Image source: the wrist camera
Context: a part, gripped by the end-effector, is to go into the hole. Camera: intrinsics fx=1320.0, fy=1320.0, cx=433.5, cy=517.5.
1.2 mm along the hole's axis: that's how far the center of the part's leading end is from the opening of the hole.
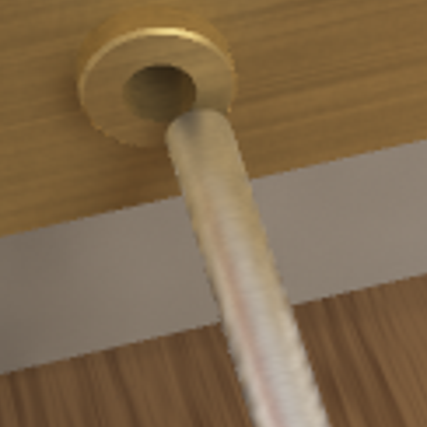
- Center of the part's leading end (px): (198, 134)
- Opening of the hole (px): (159, 93)
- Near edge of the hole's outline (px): (153, 65)
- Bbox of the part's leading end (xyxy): [165, 109, 230, 158]
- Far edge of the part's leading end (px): (203, 157)
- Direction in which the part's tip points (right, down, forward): [-0.31, -0.85, 0.42]
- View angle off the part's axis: 47°
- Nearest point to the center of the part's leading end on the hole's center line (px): (161, 103)
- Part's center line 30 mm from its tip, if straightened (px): (255, 388)
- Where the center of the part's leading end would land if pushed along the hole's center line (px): (196, 125)
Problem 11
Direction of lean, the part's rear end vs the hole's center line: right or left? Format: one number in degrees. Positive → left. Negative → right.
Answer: -4
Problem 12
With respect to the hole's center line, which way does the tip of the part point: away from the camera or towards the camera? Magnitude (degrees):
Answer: Towards, 1°
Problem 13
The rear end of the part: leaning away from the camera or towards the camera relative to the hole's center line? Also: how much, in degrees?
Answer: Away, 1°
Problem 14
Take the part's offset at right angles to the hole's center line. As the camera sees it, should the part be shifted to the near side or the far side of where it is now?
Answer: the near side
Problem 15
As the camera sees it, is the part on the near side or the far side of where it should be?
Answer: the far side
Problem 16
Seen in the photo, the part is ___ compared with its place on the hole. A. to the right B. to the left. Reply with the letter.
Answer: A
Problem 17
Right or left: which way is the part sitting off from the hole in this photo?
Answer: right
